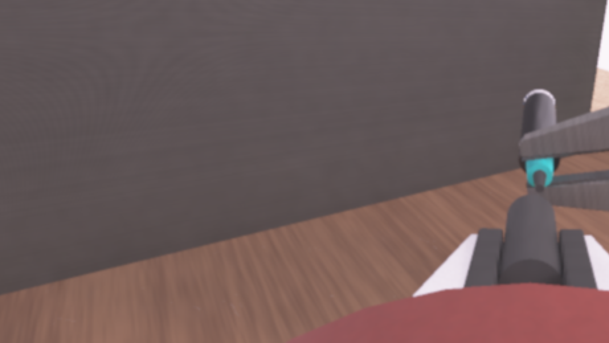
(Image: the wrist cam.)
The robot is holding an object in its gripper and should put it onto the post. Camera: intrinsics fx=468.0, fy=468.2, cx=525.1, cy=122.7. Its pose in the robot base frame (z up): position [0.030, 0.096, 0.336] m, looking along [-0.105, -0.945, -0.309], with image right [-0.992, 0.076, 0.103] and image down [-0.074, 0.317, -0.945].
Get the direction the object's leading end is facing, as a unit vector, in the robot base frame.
[-0.10, -0.99, -0.12]
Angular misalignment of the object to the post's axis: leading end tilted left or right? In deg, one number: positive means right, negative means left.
-1
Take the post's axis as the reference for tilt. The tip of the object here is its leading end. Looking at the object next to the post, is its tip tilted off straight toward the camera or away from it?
Its tip is tilted off away from the camera.
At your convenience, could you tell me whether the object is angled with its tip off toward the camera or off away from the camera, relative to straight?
Away
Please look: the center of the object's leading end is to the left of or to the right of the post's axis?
Left
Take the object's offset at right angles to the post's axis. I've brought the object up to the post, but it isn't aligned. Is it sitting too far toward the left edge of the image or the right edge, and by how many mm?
The left edge, 2.6 mm
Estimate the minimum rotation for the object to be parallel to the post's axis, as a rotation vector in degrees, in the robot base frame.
[-8, 1, 0]
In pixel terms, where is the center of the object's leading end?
(531, 216)
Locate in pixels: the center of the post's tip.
(539, 188)
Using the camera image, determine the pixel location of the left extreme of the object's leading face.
(507, 216)
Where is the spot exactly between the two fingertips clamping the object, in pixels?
(530, 241)
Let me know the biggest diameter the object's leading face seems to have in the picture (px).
48 px
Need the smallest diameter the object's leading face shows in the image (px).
45 px
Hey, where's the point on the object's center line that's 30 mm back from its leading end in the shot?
(530, 267)
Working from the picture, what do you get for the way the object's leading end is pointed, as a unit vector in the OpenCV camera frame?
[0.01, -0.19, 0.98]
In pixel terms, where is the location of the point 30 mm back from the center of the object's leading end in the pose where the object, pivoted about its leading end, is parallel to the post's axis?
(529, 283)
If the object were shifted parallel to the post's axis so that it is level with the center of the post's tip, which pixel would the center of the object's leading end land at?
(531, 189)
